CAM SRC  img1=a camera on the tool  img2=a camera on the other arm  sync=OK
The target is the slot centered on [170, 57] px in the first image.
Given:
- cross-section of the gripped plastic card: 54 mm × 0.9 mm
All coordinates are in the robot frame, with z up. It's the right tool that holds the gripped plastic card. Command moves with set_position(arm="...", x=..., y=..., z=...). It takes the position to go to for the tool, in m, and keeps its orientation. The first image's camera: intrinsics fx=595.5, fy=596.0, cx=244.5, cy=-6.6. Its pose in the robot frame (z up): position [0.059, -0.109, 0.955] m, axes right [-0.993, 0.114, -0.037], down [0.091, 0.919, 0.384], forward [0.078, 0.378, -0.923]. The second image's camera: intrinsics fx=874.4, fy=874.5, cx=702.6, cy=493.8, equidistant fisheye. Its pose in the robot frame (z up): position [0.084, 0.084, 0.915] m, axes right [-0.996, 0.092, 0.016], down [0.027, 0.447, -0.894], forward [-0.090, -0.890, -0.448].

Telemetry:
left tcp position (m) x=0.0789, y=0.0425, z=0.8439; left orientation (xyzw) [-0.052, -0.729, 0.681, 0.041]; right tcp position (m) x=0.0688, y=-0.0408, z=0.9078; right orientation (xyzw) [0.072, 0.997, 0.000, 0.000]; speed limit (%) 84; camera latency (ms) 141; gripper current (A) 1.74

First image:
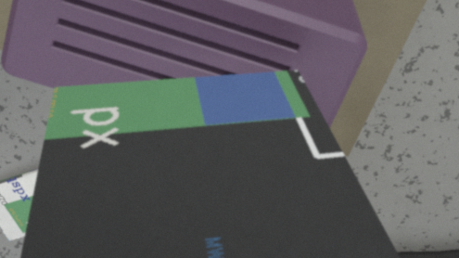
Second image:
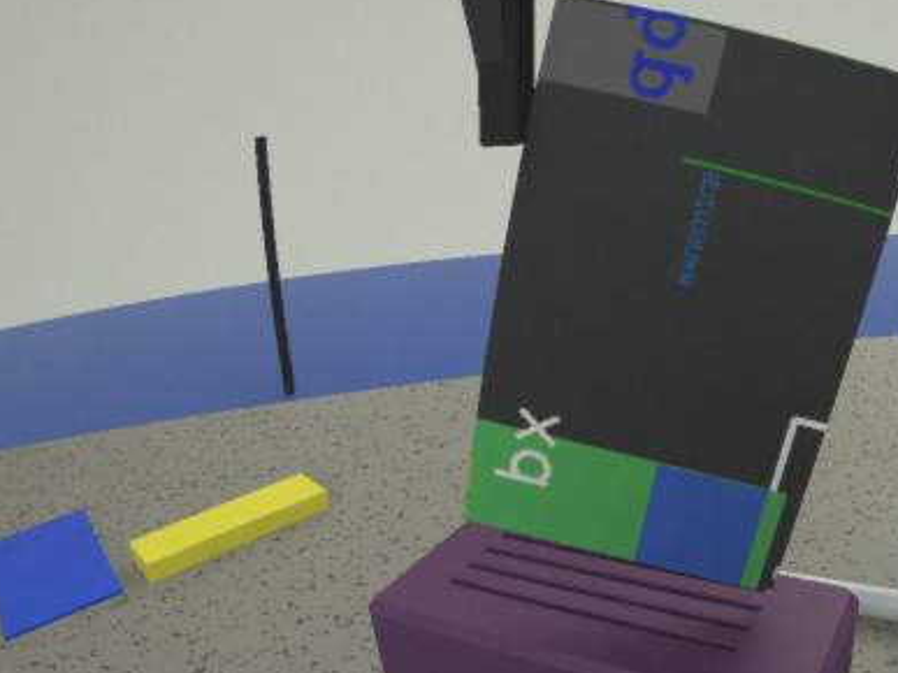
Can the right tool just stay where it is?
set_position(arm="right", x=0.0688, y=-0.0408, z=0.9078)
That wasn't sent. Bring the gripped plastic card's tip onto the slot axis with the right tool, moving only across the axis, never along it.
set_position(arm="right", x=0.0721, y=-0.0422, z=0.9078)
